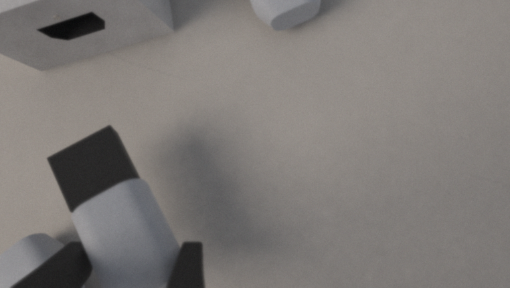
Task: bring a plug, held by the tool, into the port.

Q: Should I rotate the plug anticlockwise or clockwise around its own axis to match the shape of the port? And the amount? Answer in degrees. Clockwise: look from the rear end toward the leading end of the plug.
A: Anticlockwise, 16°
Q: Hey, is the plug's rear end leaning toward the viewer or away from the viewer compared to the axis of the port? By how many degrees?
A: Toward, 12°
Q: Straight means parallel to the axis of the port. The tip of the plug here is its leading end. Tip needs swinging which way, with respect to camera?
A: Toward the camera.
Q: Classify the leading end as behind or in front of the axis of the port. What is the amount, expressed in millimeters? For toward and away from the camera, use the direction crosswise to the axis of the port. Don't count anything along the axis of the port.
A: In front, 1 mm
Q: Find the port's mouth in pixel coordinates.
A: [75, 28]
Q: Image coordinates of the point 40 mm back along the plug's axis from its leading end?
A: [146, 274]
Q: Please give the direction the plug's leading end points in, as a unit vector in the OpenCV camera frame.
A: [-0.50, -0.81, 0.31]
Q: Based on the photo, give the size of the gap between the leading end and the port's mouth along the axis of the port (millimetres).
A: 38 mm
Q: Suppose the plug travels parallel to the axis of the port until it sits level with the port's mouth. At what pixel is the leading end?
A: [74, 26]
